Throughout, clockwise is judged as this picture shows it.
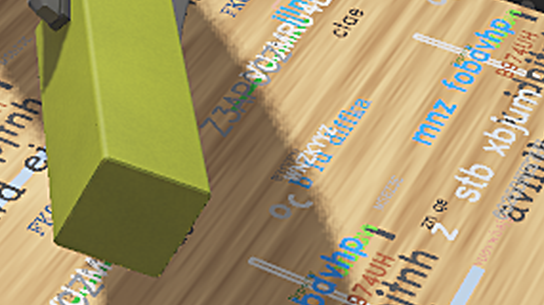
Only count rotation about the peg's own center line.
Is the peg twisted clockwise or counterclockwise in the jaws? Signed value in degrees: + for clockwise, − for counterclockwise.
-19

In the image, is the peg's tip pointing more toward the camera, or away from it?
Toward

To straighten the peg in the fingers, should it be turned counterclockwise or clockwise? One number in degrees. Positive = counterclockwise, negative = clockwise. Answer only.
-19
